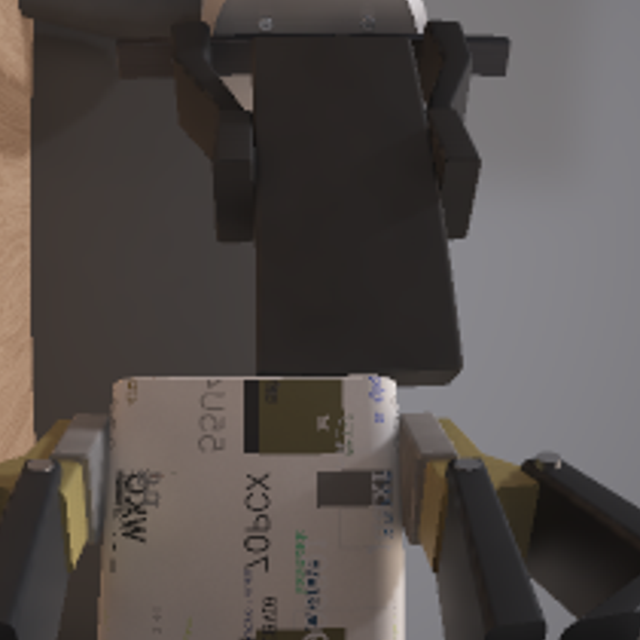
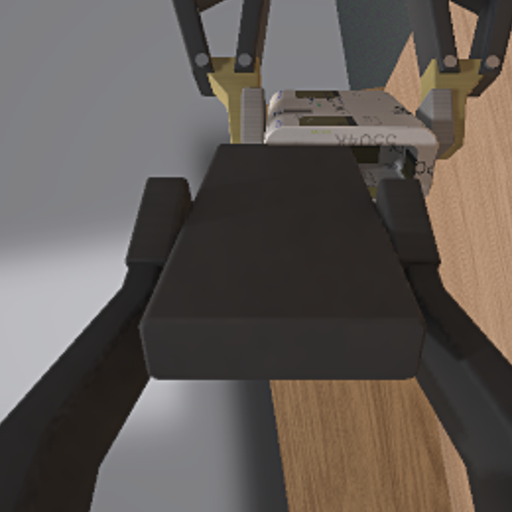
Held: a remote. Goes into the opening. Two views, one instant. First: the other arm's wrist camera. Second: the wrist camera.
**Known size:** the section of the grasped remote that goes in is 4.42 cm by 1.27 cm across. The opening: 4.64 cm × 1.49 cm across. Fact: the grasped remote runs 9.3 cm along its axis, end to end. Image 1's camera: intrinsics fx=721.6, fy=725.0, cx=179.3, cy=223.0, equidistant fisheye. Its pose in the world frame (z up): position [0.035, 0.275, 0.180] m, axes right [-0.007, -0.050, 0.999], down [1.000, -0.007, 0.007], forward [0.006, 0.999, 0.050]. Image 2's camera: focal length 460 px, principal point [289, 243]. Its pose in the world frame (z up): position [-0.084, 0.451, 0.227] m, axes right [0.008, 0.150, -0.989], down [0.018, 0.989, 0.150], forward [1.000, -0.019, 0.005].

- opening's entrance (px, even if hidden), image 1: [256, 394]
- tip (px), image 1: [359, 381]
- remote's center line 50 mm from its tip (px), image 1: [344, 180]
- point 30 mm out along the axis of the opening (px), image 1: [255, 267]
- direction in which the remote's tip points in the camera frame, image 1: [-0.04, 0.87, -0.49]
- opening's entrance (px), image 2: [348, 166]
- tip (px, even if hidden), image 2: [283, 162]
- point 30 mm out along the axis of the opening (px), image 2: [361, 200]
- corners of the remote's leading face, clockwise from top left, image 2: [218, 145], [349, 146], [346, 178], [220, 178]
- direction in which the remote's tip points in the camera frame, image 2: [-0.01, -0.48, 0.88]
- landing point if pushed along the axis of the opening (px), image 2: [283, 160]
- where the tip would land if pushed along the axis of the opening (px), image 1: [359, 390]
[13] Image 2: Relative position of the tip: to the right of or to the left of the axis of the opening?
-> left
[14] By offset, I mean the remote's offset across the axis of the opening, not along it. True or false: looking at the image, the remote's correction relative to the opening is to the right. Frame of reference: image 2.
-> True
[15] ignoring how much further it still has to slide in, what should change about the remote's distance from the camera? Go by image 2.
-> make it farther
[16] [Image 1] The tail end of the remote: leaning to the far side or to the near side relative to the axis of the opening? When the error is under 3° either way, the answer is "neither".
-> neither
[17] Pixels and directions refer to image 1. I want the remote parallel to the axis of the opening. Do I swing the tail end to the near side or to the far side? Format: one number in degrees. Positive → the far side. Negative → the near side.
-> -1
